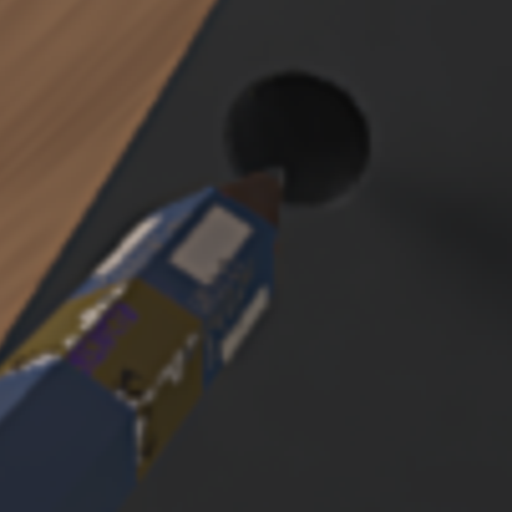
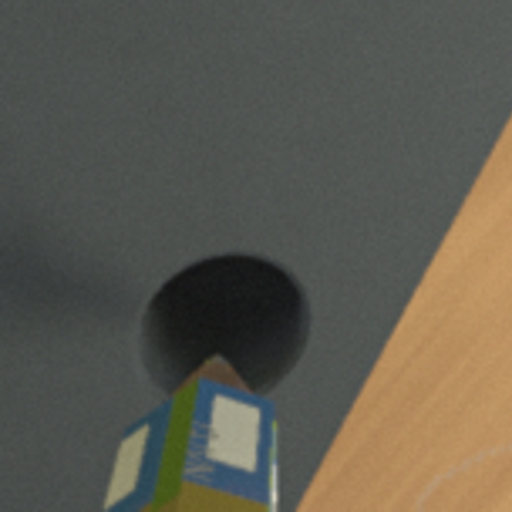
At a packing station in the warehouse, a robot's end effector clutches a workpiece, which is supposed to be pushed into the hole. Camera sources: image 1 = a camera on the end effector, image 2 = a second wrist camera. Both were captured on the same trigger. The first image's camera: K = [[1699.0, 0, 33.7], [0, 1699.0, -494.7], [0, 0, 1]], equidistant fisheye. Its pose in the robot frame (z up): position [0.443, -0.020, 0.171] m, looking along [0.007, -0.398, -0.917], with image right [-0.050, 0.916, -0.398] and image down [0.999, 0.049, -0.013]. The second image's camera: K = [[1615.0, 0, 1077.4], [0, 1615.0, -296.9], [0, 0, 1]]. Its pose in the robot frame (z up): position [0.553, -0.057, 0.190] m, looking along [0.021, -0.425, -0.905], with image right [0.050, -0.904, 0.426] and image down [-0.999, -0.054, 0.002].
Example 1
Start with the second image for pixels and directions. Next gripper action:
It's lined up and straight, so guide it straight in.
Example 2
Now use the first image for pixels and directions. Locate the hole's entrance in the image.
(298, 143)
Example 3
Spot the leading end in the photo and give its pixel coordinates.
(277, 173)
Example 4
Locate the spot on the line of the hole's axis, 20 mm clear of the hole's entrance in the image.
(231, 227)
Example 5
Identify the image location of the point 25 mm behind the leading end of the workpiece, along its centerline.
(180, 292)
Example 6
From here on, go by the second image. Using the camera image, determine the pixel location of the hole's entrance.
(222, 330)
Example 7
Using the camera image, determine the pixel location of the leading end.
(216, 362)
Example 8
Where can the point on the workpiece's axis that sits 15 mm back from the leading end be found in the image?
(204, 438)
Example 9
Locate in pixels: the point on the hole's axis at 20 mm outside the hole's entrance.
(207, 425)
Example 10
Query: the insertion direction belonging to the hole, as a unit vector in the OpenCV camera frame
[-0.43, 0.00, 0.90]
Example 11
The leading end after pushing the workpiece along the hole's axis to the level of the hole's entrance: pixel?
(221, 330)
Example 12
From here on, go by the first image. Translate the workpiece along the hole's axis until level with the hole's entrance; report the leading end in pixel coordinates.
(299, 143)
